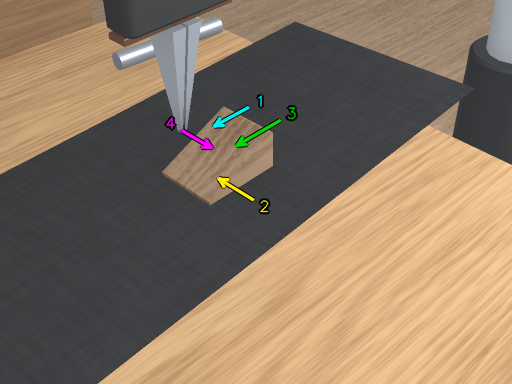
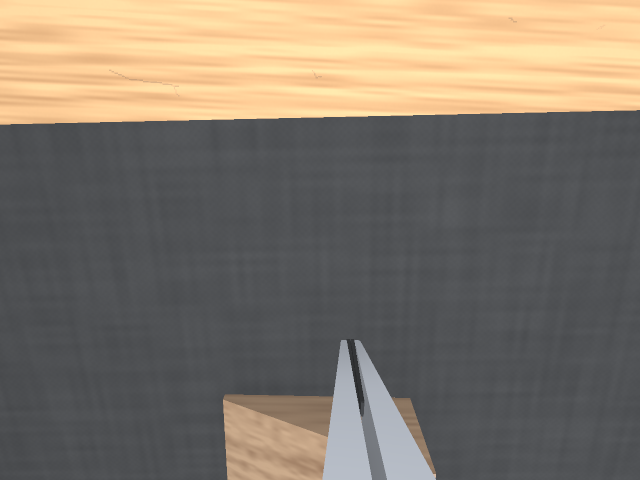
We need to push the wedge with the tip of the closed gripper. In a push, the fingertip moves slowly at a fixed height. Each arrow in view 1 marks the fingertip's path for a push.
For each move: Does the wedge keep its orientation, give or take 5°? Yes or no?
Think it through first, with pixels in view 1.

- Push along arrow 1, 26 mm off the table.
Center of mass: (226, 153)
Path: (247, 107) to (214, 125)
Looking along the push, its line passes 22 mm right of the center of mass.
Pushing on the right turns it counterclockwise.
Answer: No
